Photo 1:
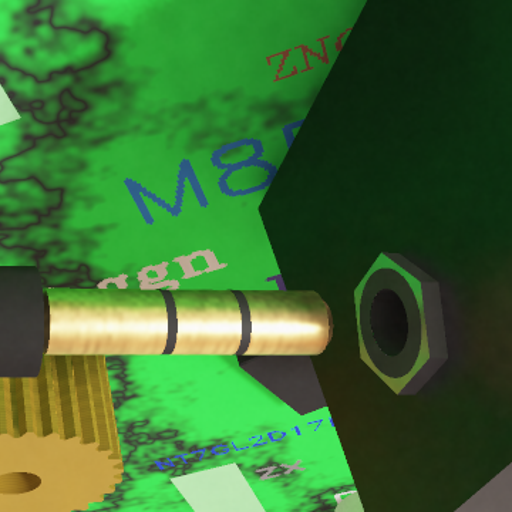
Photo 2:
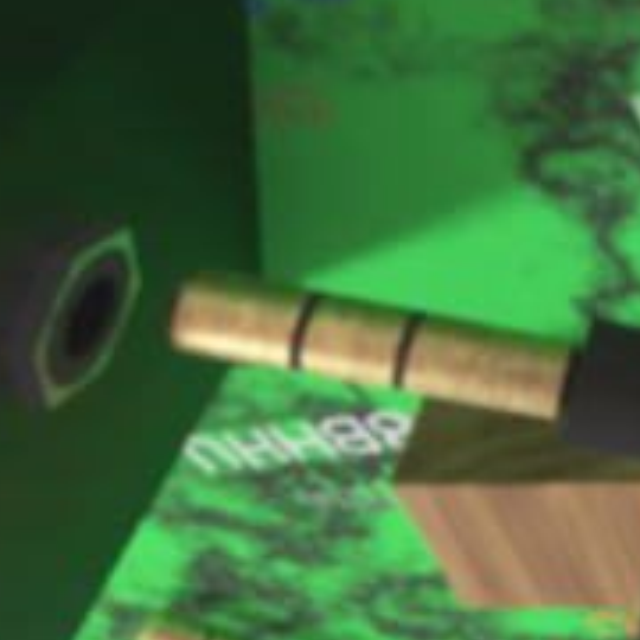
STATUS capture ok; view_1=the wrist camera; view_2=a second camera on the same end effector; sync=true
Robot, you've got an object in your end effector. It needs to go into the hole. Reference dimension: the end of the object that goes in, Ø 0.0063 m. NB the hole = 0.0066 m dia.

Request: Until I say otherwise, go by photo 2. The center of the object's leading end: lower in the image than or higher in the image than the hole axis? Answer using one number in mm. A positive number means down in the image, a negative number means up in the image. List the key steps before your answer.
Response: Leading end at [181, 306], hole at [90, 316]
Gap along the axis ≈ 6.0 mm
Pushed straight in, it lands at [95, 288]
Its miss has a component of 28.6 px up in the image
Scale that way ≈ 14.07 px/mm
Offset = 28.6 / 14.07 = 2.0 mm
=> -2.0
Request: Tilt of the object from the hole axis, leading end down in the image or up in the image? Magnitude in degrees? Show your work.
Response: Leading end at [181, 306]
30 mm back along its center line: [575, 380]
If it were straight, that would be at [574, 386]
The difference has a component of 5.7 px up in the image
At about 12.68 px/mm, that's 5.7 / 12.68 = 0.4 mm
Its back end leans asin(0.4 / 30) = 1° that way, so its leading end points down in the image
=> Down, 1 deg
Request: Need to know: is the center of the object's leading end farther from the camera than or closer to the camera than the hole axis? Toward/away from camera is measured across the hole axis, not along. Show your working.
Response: Photo 2: leading end at [181, 306], hole at [90, 316]
Photo 1: leading end at [322, 322], hole at [389, 322]
Let g be the gap along the axis, d the offset away from photo 2's camera, and s the offset downward in photo 2
s ≈ -2.0 mm
In photo 2 it looks 5.2 mm out along the axis: 0.93 g + 0.37 d = 5.2
In photo 1 it looks 0.2 mm across the axis (down is positive): -0.92 d + 0.4 s = 0.2
Solving: g = 6.0 mm, d = -1.1 mm
=> Closer
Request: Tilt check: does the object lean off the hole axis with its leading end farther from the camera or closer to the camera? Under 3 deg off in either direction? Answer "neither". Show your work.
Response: If it were straight, the object would be seen about 72° from end-on
It's seen about 70° from end-on
Its back end leans 72 - 70 = 2° closer to the camera, so its leading end points farther from the camera
=> neither
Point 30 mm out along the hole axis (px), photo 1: [101, 315]
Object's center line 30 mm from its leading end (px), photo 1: [34, 320]
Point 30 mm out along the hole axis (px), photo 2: [493, 396]
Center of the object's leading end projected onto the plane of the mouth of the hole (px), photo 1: [376, 323]
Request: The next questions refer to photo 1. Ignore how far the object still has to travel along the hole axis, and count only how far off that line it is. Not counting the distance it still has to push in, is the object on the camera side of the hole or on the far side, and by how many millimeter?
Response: On the far side, 2.3 mm.
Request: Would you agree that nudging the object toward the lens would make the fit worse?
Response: No
